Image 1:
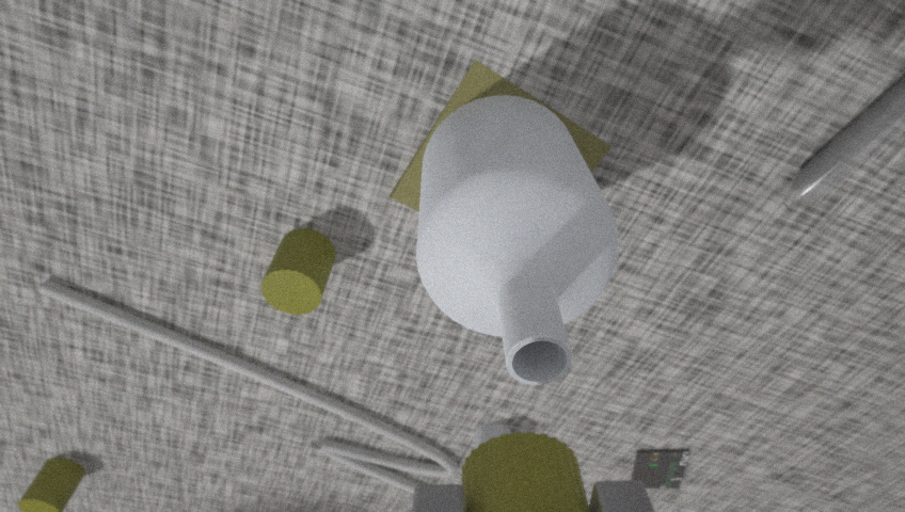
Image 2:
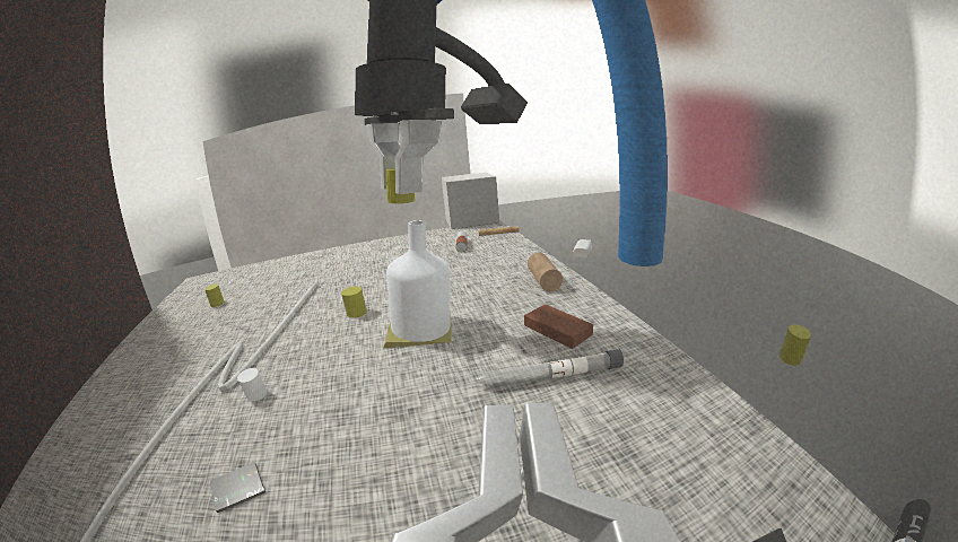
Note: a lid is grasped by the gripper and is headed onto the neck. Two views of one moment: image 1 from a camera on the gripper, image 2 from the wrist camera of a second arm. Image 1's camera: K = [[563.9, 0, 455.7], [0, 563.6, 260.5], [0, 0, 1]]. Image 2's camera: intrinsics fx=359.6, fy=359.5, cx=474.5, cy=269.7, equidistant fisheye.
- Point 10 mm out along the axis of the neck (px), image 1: [548, 402]
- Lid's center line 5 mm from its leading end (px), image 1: [523, 497]
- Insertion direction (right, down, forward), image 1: [-0.02, -0.54, 0.84]
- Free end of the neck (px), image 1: [539, 361]
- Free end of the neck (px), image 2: [416, 222]
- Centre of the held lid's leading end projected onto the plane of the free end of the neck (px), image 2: [401, 223]
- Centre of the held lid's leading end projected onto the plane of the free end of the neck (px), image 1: [509, 399]
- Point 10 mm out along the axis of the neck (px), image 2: [416, 209]
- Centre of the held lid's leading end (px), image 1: [519, 470]
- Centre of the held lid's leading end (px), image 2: [401, 201]

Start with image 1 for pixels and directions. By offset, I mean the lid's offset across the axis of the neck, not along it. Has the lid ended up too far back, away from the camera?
Yes

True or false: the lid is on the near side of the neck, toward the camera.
False
